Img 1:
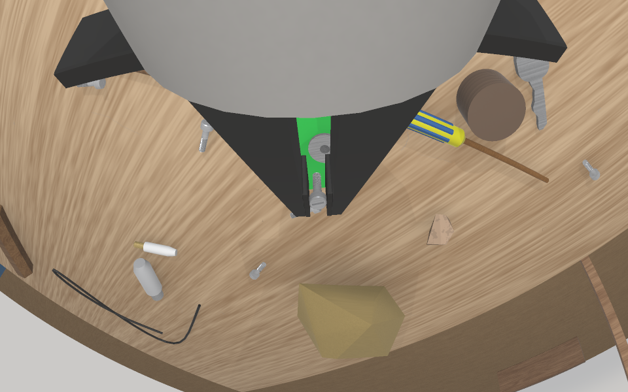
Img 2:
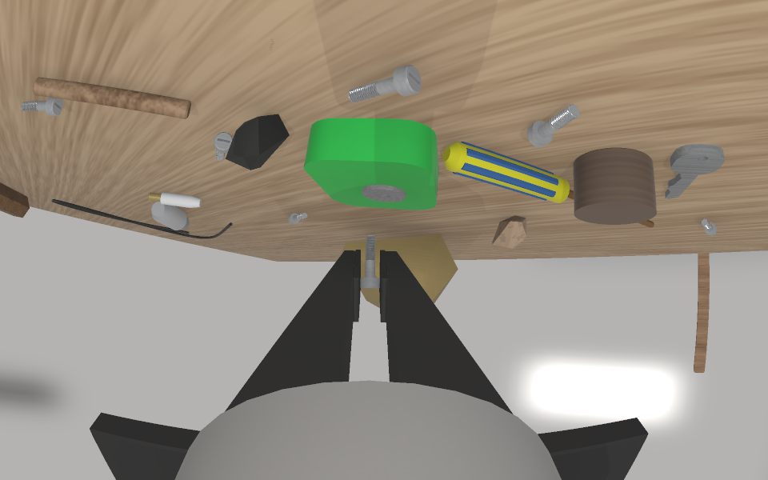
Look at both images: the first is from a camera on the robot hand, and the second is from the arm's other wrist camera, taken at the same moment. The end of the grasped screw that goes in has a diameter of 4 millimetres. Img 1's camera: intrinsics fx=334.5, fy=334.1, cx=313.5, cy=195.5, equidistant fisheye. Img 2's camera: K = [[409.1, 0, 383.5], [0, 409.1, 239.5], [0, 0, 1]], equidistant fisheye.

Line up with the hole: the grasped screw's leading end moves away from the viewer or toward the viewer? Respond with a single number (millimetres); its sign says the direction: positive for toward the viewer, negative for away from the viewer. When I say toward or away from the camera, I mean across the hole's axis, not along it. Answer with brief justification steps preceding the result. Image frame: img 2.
Img 2: leading end at (370, 236), hole at (383, 196)
Img 1: leading end at (316, 175), hole at (324, 149)
Let g be the gap along the axis, d the offset away from img 2's camera, and s the offset to the right in img 2
s ≈ -3.3 mm
In img 2 it looks 16.1 mm out along the axis: 0.96 g + 0.28 d = 16.1
In img 1 it looks 12.7 mm out along the axis: 0.54 g + 0.84 d - 0.08 s = 12.7
Solving: g = 15.3 mm, d = 5.0 mm
=> 5.0
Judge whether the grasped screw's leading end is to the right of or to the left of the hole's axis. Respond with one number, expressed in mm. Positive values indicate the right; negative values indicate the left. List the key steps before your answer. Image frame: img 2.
Leading end at (370, 236), hole at (383, 196)
Gap along the axis ≈ 15.3 mm
Pushed straight in, it lands at (374, 198)
Its miss has a component of 8.5 px to the left
Scale that way ≈ 2.55 px/mm
Offset = 8.5 / 2.55 = 3.3 mm
=> -3.3
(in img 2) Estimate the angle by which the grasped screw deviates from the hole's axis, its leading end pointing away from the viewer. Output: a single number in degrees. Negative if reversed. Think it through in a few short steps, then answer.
If it were straight, the grasped screw would be seen about 80° from end-on
It's seen about 80° from end-on
Its back end leans 80 - 80 = 0°
=> 0
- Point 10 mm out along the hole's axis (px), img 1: (323, 160)
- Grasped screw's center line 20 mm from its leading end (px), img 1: (318, 203)
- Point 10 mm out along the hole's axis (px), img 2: (381, 221)
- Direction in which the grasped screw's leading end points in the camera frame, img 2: [0.01, -0.98, 0.17]
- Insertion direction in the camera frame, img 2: [0.10, -0.98, 0.17]
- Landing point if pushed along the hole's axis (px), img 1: (318, 157)
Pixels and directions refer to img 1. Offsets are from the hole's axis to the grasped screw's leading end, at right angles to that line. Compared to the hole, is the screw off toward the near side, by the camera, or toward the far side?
Toward the far side, 5.3 mm.
